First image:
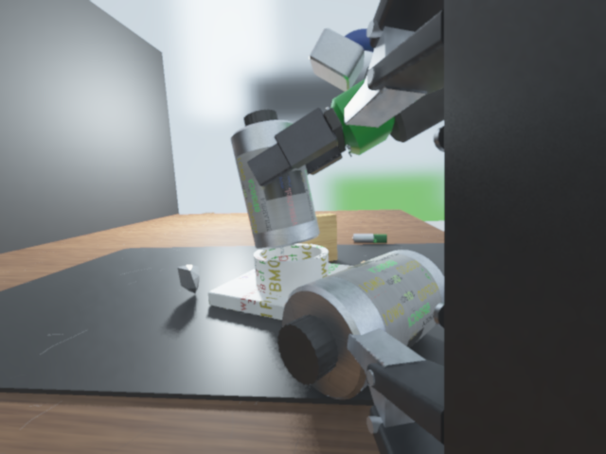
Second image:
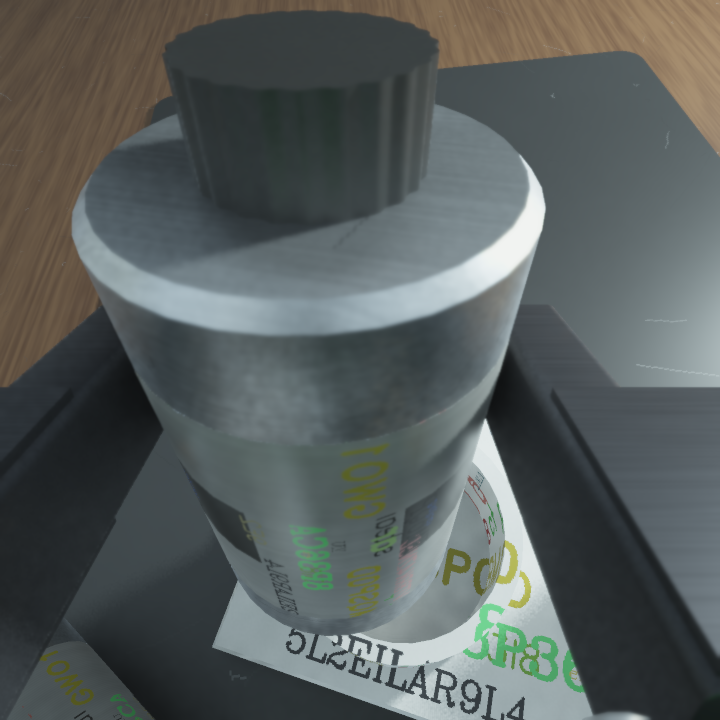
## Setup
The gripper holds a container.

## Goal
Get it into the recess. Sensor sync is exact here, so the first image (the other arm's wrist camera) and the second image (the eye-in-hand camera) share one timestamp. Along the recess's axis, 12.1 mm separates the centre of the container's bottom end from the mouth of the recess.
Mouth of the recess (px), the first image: (291, 252)
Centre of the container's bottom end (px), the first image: (288, 242)
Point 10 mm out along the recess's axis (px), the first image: (290, 240)
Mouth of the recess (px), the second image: (399, 525)
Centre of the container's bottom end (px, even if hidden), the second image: (338, 518)
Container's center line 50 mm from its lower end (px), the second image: (328, 385)
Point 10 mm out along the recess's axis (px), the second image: (400, 514)
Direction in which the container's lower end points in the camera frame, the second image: [0.00, 0.69, 0.72]
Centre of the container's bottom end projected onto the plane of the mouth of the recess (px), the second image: (342, 531)
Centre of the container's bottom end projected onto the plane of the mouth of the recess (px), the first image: (288, 256)
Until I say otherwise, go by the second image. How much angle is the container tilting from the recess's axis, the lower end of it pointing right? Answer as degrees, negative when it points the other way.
-3
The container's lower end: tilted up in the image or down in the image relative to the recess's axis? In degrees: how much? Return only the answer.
Down, 11°
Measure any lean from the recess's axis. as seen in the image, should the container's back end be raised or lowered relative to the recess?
it should be lowered.
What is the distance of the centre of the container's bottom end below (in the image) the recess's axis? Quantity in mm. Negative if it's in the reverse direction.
1.4
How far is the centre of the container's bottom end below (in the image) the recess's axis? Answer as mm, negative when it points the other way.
1.4
